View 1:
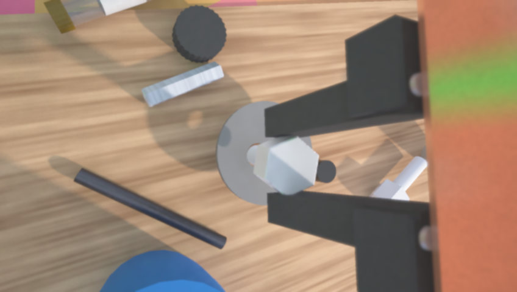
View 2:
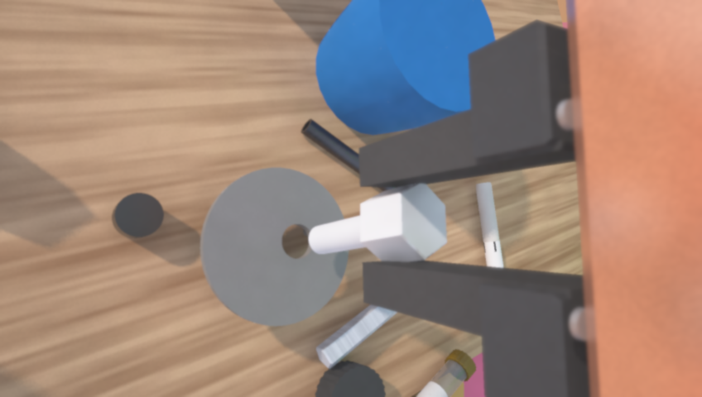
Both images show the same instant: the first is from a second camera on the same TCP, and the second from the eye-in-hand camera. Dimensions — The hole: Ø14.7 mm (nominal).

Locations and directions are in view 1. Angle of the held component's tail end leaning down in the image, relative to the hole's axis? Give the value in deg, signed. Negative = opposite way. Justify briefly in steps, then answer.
Tip at x=256, y=155
50 mm back along its center line: x=288, y=165
If it were straight, that would be at x=301, y=156
The difference has a component of 9.1 px down in the image
At about 2.33 px/mm, that's 9.1 / 2.33 = 3.9 mm
Its tail end leans asin(3.9 / 50) = 4° that way, so its tip points up in the image
Answer: 4

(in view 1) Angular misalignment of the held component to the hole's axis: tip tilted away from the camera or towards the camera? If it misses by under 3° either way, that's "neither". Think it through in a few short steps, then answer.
If it were straight, the held component would be seen about 23° from end-on
It's seen about 16° from end-on
Its tail end leans 23 - 16 = 7° towards the camera, so its tip points away from the camera
Answer: Away

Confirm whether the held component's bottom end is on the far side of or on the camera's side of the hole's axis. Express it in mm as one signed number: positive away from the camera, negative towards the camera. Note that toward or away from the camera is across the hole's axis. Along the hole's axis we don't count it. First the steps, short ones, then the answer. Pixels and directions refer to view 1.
View 1: tip at x=256, y=155, hole at x=257, y=154
View 2: tip at x=320, y=239, hole at x=297, y=241
Let g be the gap along the axis, d the offset away from view 1's camera, and s the offset downward in view 1
s ≈ 0.2 mm
In view 1 it looks -0.8 mm out along the axis: 0.39 g + 0.92 d = -0.8
In view 2 it looks 9.2 mm out along the axis: 0.45 g - 0.89 d + 0.07 s = 9.2
Solving: g = 10.2 mm, d = -5.2 mm
Answer: -5.2
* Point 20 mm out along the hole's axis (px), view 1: x=272, y=155
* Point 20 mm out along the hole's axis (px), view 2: x=321, y=239
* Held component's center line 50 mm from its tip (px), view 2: x=412, y=221
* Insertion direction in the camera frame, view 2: [-0.55, 0.12, 0.82]
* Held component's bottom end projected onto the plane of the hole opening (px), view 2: x=308, y=240
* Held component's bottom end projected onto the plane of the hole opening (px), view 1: x=250, y=154

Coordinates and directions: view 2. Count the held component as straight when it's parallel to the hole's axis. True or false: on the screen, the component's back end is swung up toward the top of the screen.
True

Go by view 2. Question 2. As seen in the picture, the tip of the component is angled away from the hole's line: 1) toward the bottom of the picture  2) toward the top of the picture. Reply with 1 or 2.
1
